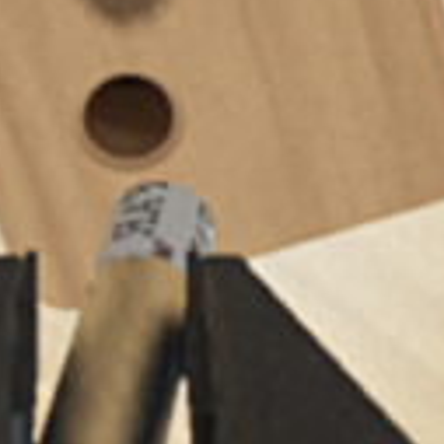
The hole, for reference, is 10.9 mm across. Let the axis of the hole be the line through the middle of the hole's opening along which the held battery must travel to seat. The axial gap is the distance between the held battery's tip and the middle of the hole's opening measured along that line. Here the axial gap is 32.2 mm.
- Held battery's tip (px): (162, 225)
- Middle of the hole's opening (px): (128, 120)
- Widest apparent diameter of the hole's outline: 93 px
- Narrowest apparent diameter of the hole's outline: 86 px
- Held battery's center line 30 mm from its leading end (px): (114, 401)
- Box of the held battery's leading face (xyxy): [112, 181, 212, 268]
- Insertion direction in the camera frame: [0.00, -0.38, 0.93]
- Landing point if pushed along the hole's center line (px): (154, 109)
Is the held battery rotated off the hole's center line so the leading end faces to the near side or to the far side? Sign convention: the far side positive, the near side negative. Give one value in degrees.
-5
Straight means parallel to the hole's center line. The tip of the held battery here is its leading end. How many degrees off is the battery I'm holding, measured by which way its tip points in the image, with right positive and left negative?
10°
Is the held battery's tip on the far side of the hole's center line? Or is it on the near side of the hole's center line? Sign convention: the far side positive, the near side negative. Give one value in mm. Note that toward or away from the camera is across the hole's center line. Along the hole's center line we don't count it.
-1.2
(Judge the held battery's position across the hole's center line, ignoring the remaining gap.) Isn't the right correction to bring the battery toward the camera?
No
